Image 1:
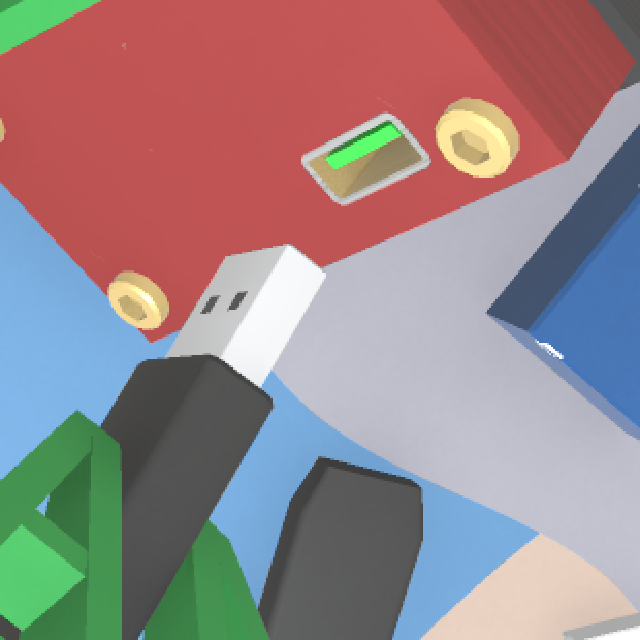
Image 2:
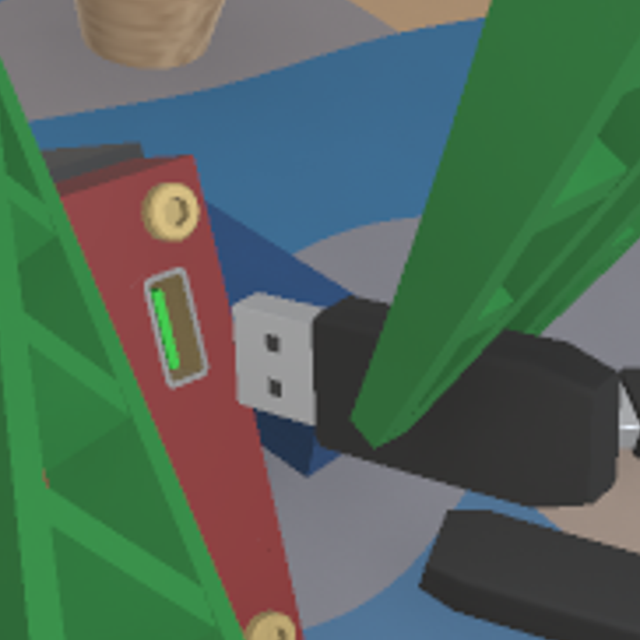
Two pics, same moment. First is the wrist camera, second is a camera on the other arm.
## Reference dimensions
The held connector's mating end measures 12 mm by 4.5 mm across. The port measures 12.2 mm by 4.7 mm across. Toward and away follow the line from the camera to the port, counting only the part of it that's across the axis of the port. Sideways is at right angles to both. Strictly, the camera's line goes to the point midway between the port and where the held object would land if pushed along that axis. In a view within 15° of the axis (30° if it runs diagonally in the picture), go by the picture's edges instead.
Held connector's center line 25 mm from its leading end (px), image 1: [128, 510]
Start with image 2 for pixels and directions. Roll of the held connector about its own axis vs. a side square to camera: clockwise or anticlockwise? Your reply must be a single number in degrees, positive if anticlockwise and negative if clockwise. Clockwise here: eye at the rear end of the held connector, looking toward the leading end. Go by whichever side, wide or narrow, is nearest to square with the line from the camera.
30
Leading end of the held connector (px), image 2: [247, 347]
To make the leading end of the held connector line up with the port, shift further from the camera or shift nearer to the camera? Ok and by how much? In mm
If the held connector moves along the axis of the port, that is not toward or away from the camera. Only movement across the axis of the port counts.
Nearer, 0.6 mm
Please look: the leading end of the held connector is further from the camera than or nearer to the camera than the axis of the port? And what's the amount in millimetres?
Further, 0.6 mm
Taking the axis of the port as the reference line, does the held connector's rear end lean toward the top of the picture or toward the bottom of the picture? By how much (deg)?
Down, 7°
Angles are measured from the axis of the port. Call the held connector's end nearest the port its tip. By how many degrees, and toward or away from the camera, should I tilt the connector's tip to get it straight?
16 degrees, away from the camera.
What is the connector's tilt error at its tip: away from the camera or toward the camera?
The tip is off by 16° toward the camera.
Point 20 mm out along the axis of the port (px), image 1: [248, 308]
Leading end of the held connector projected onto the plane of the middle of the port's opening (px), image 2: [179, 340]
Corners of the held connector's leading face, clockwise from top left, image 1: [225, 254], [289, 241], [329, 273], [263, 283]
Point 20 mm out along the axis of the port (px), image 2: [278, 337]
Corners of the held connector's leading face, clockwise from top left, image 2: [230, 304], [257, 291], [262, 389], [236, 404]
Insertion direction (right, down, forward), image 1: [0.53, -0.68, 0.51]
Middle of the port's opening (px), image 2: [176, 327]
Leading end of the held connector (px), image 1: [276, 263]
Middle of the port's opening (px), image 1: [364, 160]
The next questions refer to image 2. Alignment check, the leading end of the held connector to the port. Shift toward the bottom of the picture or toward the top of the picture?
Up
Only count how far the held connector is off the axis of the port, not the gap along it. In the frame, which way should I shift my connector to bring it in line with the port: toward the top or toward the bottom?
top
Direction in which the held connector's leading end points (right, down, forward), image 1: [0.50, -0.83, 0.25]
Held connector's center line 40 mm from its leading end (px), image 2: [563, 428]
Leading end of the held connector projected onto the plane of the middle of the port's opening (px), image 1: [353, 165]
